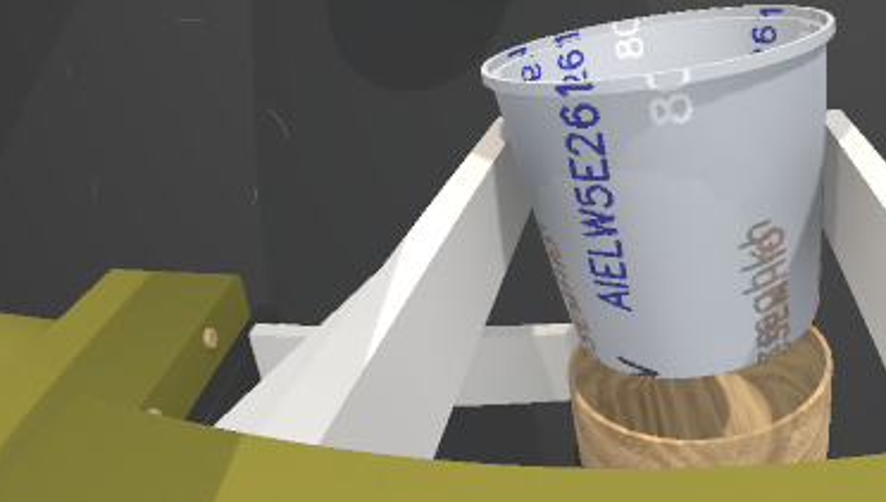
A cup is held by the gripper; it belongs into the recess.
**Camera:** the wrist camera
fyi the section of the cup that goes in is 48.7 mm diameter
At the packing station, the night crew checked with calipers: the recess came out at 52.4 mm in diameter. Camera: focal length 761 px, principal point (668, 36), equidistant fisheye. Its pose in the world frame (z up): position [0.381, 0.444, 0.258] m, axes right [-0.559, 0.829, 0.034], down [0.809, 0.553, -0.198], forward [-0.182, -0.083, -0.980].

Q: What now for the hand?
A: Tilt the cup's tail end 5 deg right, pivoting on its leading end. Then slide it straight in.
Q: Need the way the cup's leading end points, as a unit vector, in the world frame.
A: [0.68, 0.64, -0.34]
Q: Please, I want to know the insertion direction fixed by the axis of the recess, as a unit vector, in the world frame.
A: [0.73, 0.58, -0.36]
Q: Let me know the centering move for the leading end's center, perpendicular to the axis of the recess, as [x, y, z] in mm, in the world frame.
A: [0.0, 0.0, 0.0]
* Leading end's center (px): (696, 308)
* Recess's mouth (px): (699, 360)
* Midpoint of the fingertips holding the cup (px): (670, 150)
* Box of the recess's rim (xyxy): [573, 298, 825, 439]
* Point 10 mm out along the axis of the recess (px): (697, 320)
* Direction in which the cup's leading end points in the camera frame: [0.14, 0.98, 0.16]
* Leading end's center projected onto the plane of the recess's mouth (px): (699, 359)
